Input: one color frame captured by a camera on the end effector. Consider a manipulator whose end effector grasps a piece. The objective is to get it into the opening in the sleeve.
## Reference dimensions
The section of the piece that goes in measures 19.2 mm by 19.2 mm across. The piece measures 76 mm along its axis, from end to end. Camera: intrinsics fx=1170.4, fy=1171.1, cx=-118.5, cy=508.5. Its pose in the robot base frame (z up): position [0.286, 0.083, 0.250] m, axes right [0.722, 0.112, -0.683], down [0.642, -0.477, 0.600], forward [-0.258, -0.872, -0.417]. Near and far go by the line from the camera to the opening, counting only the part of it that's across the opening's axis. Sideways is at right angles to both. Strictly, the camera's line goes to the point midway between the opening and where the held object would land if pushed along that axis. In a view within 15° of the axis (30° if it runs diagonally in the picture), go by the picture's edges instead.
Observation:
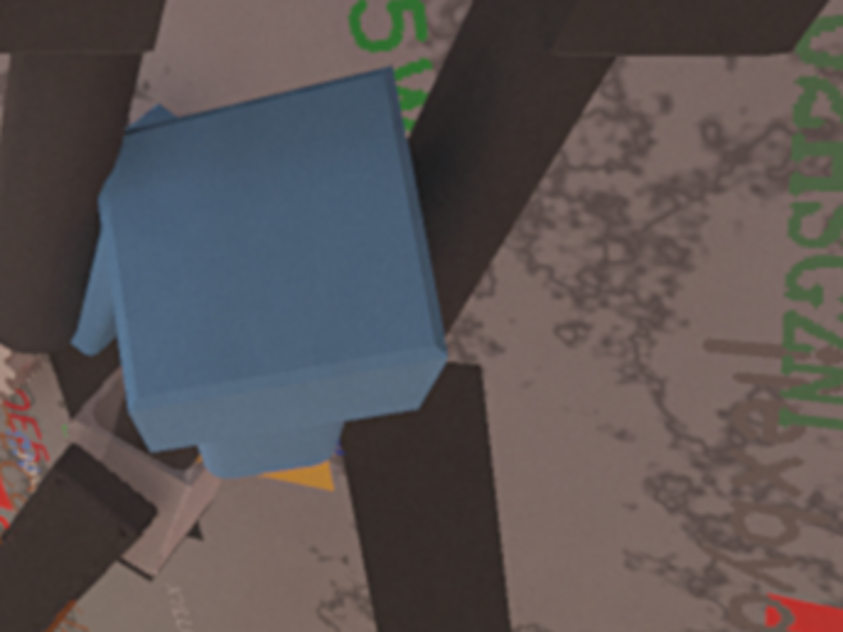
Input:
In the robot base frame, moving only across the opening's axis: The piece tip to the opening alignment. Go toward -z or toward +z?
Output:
-z

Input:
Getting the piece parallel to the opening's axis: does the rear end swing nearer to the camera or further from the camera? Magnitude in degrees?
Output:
further, 34 degrees

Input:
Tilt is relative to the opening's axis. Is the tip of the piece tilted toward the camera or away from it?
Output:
away

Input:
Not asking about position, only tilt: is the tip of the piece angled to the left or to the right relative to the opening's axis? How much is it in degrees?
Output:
right, 7 degrees

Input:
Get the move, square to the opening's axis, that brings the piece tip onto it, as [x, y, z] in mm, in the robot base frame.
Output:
[-14.5, -2.0, -1.1]

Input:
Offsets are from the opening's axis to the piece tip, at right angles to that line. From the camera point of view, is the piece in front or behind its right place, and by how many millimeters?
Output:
In front, 5 mm

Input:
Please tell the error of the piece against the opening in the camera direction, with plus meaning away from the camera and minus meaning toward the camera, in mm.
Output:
-5 mm

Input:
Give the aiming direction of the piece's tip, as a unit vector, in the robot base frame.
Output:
[0.06, -0.85, -0.53]

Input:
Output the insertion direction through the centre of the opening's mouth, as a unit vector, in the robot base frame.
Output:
[0.14, -0.99, 0.03]
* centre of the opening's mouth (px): [164, 411]
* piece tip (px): [262, 410]
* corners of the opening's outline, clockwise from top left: [143, 350], [245, 405], [187, 478], [83, 418]
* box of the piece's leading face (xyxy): [187, 336, 340, 482]
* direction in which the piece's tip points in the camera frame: [0.31, 0.12, 0.94]
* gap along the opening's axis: 13 mm
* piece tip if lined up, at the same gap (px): [185, 355]
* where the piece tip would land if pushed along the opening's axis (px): [236, 465]
